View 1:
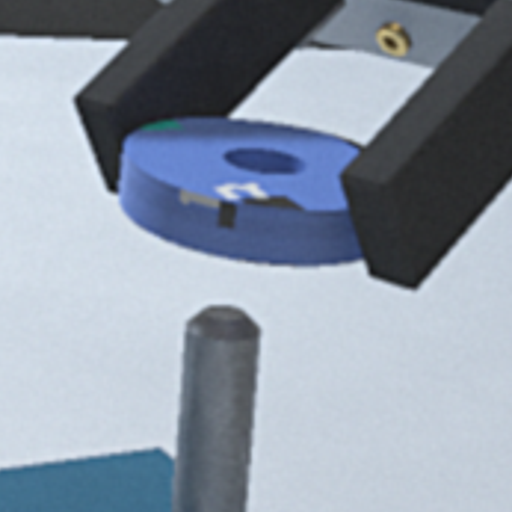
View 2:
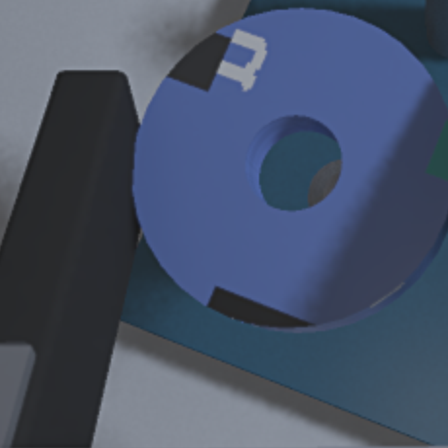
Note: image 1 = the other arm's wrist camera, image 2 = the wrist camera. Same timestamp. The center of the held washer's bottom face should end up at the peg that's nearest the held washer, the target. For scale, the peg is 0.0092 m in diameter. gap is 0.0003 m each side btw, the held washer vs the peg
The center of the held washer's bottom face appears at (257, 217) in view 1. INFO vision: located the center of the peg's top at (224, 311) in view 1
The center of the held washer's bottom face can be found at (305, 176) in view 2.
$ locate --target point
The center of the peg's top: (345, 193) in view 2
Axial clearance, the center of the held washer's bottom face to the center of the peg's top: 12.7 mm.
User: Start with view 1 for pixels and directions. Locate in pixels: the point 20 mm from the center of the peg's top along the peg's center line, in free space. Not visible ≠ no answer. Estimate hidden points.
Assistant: (236, 152)
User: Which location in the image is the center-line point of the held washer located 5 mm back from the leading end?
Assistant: (262, 177)
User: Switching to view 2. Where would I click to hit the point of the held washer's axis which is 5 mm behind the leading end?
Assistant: (296, 166)
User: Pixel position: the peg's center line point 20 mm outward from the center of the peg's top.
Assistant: (329, 154)
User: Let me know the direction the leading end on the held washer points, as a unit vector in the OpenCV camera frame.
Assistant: [0.04, 0.25, 0.97]
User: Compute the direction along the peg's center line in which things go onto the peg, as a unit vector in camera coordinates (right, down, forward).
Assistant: [-0.01, 0.26, 0.97]
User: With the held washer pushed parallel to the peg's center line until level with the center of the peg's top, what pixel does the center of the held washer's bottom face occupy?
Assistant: (317, 199)
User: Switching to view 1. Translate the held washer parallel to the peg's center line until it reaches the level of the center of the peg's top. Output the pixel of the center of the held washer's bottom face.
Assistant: (249, 318)
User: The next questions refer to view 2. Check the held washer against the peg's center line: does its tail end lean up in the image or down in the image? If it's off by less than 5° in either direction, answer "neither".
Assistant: neither
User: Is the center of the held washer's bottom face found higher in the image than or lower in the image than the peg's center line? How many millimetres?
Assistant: 1 mm lower
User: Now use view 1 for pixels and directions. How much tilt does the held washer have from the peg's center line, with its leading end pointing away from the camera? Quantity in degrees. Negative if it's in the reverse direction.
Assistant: 1
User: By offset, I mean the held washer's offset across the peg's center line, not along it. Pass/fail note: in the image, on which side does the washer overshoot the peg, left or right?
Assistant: Right
